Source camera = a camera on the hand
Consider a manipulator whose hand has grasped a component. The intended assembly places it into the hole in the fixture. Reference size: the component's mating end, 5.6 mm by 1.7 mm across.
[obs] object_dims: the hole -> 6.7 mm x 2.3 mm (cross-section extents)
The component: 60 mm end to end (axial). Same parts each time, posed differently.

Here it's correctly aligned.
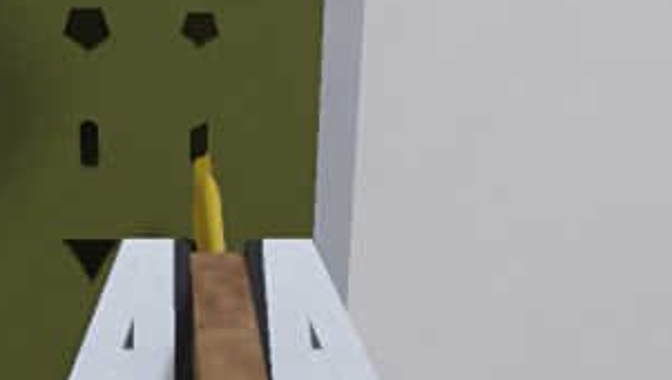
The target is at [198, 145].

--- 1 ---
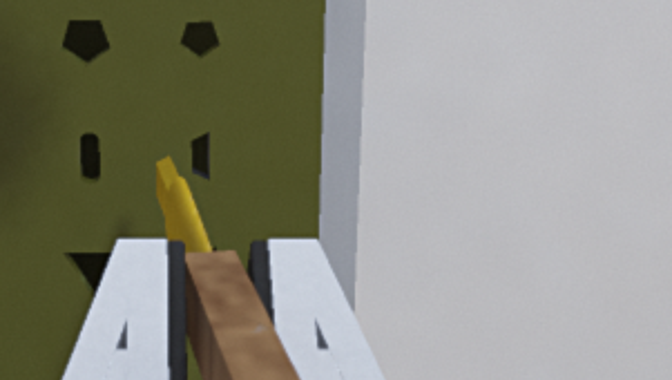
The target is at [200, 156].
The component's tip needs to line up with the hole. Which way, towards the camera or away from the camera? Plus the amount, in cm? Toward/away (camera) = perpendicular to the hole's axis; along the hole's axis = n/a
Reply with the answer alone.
0.1 cm away
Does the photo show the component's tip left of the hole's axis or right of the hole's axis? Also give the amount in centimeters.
0.5 cm left
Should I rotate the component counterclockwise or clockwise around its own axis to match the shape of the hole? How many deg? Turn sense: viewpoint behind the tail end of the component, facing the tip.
1.1 degrees counterclockwise
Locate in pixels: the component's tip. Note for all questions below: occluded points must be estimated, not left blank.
[162, 177]
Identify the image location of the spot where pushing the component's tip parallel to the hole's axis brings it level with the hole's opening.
[161, 151]

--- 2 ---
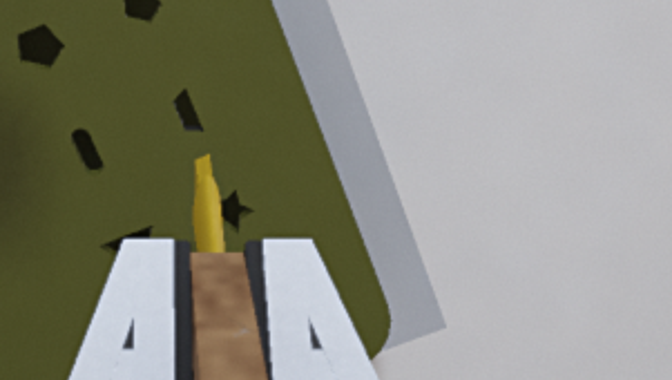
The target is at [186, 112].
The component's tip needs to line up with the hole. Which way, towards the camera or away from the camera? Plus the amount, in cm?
0.3 cm towards
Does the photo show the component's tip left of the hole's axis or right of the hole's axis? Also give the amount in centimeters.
0.1 cm right
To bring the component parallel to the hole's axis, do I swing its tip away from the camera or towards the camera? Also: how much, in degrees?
1.9 degrees towards
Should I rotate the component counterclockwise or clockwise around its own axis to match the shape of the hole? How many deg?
22.4 degrees counterclockwise
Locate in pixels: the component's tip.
[201, 175]
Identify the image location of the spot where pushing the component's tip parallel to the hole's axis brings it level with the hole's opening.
[195, 135]

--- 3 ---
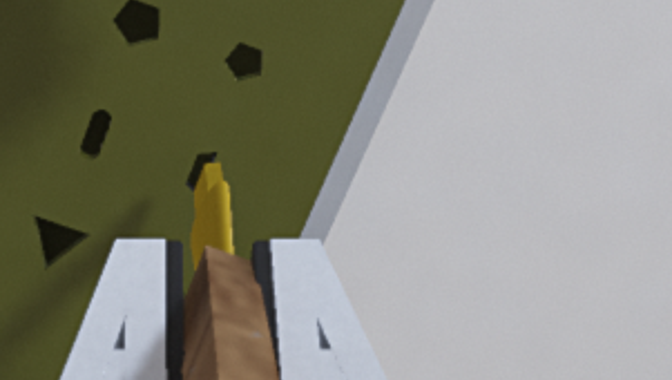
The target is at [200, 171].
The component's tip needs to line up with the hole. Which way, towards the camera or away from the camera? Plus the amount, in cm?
0.2 cm away
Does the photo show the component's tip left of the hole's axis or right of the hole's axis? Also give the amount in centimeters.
0.1 cm right
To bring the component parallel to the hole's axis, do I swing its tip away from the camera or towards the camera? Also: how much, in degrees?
1.3 degrees towards
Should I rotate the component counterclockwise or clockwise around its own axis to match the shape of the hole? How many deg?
0.8 degrees clockwise
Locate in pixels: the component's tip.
[205, 180]
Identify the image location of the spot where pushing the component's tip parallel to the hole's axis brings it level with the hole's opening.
[202, 156]

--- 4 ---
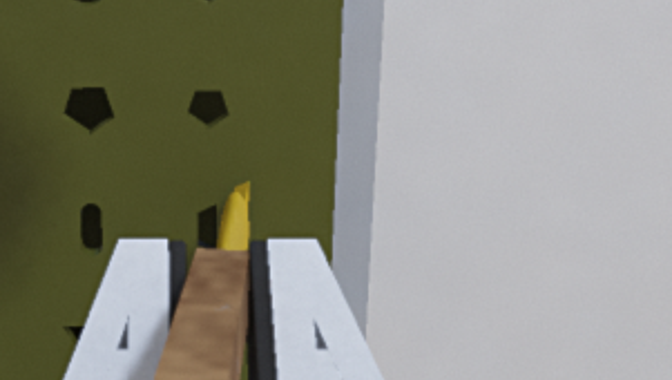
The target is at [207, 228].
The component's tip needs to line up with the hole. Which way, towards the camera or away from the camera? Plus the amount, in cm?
0.3 cm away
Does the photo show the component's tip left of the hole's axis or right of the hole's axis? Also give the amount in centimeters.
0.5 cm right
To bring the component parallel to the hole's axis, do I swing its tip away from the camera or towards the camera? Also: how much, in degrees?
8.0 degrees towards
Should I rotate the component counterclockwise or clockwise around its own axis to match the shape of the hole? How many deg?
0.4 degrees counterclockwise
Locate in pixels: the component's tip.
[241, 203]
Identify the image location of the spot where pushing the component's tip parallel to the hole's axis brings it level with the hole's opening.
[240, 198]

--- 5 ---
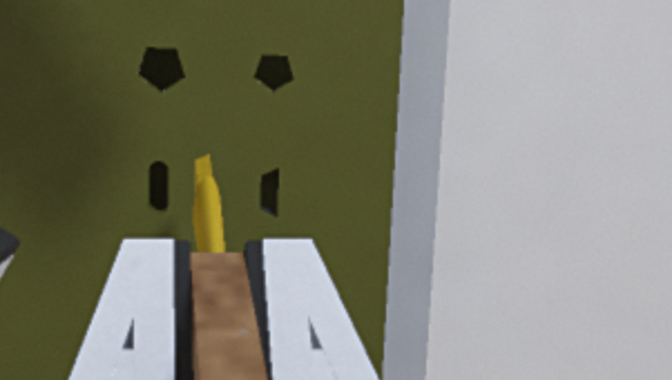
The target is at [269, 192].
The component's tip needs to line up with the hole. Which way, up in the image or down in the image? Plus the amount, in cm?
0.4 cm down
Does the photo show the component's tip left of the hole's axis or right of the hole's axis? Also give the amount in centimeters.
0.8 cm left
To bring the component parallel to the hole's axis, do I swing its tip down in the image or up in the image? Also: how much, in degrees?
7.1 degrees down
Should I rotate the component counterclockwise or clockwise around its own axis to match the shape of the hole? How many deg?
0.7 degrees clockwise
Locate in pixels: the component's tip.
[201, 175]
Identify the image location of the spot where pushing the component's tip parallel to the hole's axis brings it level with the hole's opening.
[206, 159]
